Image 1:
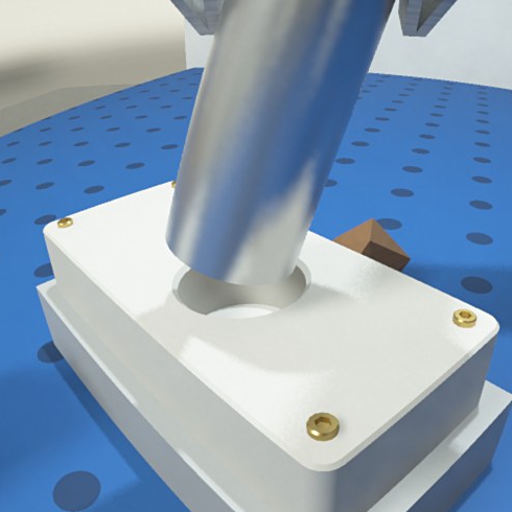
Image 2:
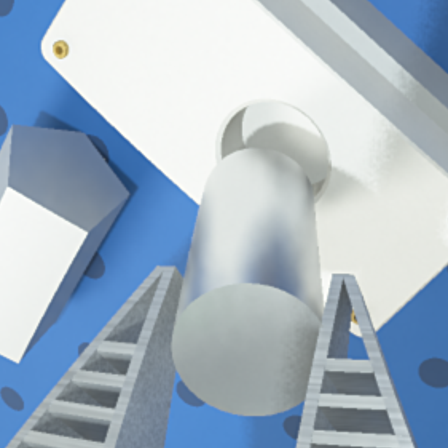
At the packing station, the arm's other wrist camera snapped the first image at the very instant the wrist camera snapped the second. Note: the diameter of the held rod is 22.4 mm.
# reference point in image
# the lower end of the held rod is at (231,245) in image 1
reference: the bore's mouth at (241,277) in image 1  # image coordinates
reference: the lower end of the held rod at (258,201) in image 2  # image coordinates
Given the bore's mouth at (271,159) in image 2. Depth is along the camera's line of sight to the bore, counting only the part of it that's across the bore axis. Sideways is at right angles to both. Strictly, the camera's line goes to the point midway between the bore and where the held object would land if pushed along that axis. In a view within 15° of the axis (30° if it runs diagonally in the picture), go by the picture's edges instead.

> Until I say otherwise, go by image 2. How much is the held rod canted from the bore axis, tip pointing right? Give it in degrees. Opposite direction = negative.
-13
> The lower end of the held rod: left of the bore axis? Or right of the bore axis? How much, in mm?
Right, 3.4 mm
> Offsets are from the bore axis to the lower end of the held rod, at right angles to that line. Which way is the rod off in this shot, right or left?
It's off to the right.
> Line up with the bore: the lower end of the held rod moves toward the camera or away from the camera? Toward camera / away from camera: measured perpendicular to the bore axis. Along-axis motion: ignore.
Toward
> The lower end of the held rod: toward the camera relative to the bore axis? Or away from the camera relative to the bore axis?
Away
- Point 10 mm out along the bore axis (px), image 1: (237,228)
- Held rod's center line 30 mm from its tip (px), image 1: (284,70)
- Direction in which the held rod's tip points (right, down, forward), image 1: [-0.32, 0.79, 0.53]
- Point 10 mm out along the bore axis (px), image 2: (255,178)
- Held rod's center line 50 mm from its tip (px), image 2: (250,345)
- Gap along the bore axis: 9.4 mm
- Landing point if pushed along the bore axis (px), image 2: (273,182)
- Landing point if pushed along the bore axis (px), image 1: (235,293)
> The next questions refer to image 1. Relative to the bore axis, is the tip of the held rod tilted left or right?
Left
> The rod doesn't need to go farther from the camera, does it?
Yes, it does.
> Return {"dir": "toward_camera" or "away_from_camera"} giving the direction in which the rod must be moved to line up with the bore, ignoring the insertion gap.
{"dir": "away_from_camera"}
